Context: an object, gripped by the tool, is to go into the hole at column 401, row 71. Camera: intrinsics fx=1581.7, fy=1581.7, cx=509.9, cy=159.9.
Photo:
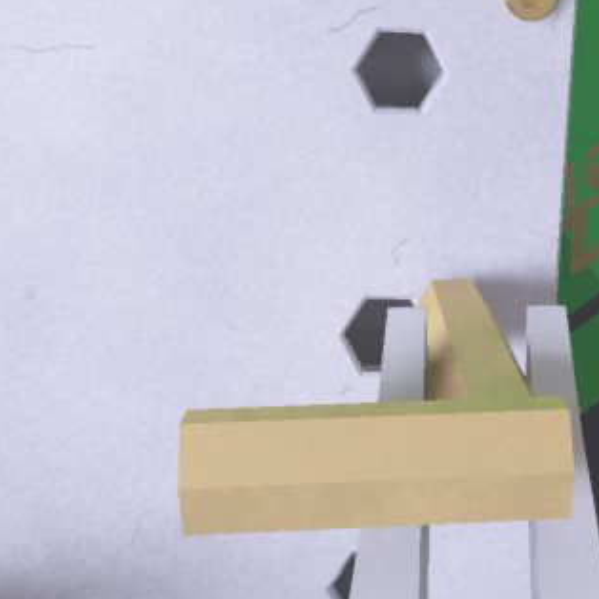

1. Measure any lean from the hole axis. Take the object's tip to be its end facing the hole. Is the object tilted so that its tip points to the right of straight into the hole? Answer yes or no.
yes
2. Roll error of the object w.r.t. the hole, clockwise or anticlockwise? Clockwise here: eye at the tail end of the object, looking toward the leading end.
anticlockwise
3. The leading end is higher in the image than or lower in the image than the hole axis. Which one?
lower
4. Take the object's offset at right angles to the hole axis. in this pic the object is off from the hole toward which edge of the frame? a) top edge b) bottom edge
b
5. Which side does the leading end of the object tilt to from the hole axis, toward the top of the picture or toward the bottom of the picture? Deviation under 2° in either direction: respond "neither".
down
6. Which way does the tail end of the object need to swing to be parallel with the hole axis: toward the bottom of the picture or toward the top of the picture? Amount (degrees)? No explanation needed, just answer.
down, 5°
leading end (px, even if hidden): (451,313)
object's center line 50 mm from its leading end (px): (487,413)
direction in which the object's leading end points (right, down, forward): [-0.09, -0.07, 0.99]
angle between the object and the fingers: 42°
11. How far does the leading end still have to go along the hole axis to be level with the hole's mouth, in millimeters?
Hard to tell from nearly end-on: probably 0 to 10 mm. A side view would settle it.
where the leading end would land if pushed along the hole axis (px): (449,309)
